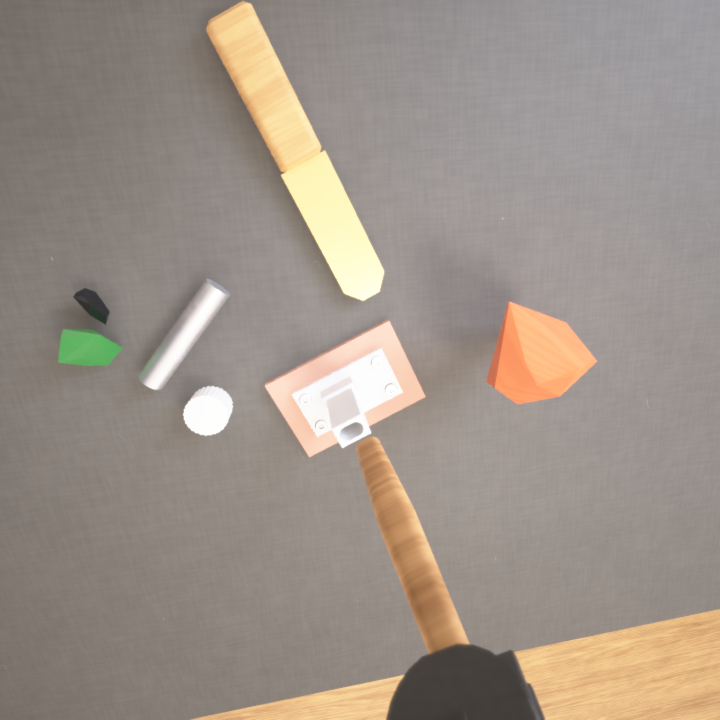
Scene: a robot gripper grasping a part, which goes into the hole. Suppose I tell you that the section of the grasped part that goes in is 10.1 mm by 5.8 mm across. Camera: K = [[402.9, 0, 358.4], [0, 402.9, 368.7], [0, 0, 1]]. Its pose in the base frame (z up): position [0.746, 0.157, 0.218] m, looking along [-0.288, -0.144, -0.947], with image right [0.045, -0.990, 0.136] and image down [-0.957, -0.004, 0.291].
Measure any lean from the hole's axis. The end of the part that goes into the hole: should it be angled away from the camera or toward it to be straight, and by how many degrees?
Toward the camera, 9°

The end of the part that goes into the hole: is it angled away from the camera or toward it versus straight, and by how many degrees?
Away from the camera, 9°

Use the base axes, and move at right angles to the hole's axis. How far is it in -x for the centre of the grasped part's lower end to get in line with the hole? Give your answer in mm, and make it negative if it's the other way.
2.8

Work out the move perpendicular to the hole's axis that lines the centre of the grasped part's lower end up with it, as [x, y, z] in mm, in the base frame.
[-2.8, 4.0, 0.0]

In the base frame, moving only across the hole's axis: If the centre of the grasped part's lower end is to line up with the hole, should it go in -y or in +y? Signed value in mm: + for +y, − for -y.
4.0

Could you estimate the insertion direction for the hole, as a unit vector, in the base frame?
[0.00, 0.00, -1.00]

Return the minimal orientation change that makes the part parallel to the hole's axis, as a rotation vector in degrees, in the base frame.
[2, -9, 0]

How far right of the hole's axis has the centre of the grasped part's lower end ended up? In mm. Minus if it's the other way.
4.7

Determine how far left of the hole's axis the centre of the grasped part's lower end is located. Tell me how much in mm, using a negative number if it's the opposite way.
-4.7

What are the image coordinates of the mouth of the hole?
(351, 431)

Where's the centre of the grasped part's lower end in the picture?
(366, 443)

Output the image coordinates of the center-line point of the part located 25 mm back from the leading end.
(375, 466)

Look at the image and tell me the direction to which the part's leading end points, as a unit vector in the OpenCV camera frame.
[-0.11, -0.13, 0.99]

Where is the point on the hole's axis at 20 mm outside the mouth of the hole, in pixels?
(357, 453)

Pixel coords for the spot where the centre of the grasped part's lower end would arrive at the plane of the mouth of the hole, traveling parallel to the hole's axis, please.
(360, 425)
